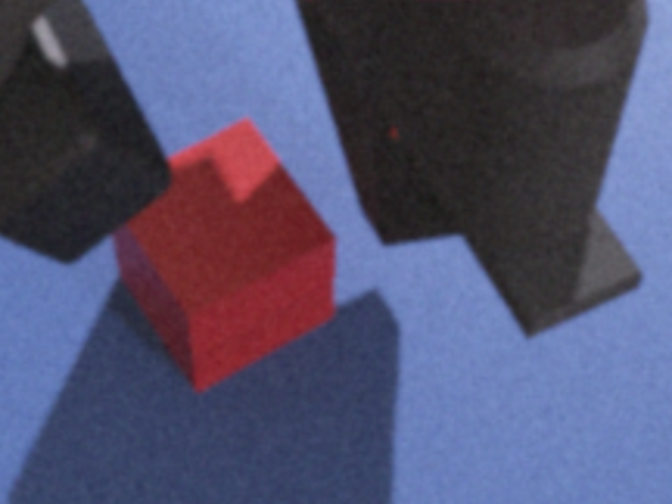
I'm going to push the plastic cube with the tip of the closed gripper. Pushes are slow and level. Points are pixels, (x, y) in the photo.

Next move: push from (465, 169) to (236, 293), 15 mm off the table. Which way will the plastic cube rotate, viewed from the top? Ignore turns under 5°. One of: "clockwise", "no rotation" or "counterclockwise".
clockwise

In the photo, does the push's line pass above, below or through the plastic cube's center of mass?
Below it

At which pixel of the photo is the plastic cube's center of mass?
(222, 256)

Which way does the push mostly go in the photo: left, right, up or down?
left
